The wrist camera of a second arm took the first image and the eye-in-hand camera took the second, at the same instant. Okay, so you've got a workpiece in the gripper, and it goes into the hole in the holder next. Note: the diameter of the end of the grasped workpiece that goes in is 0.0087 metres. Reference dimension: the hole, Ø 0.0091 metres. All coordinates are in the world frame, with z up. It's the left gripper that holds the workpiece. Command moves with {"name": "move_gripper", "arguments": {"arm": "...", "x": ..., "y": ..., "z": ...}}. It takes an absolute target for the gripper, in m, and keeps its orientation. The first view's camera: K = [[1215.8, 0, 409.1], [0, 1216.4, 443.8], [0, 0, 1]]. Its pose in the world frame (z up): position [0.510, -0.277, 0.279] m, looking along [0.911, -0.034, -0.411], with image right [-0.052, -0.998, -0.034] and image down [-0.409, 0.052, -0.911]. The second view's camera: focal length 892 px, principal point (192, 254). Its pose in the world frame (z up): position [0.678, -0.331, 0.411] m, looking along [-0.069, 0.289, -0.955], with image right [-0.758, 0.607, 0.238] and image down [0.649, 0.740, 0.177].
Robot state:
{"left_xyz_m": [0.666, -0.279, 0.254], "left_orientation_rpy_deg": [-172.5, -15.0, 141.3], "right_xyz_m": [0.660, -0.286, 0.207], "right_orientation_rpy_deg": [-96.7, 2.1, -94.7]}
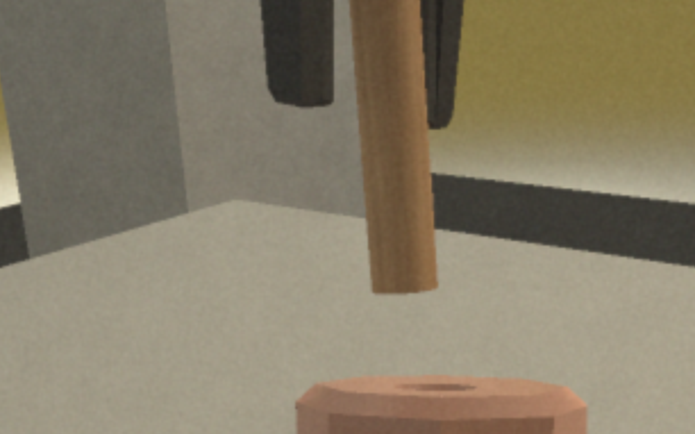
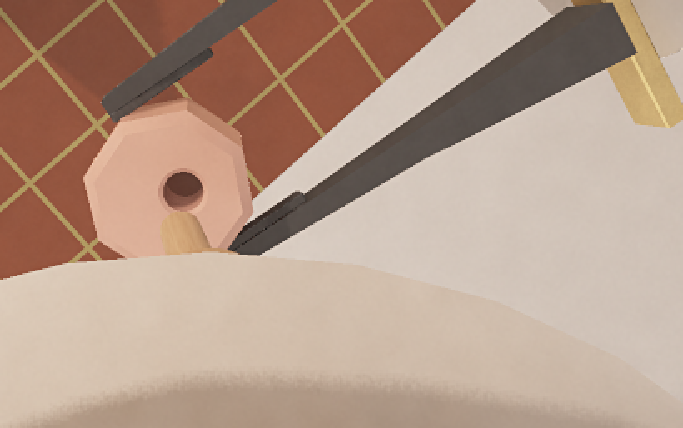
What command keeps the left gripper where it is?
{"name": "move_gripper", "arguments": {"arm": "left", "x": 0.666, "y": -0.279, "z": 0.254}}
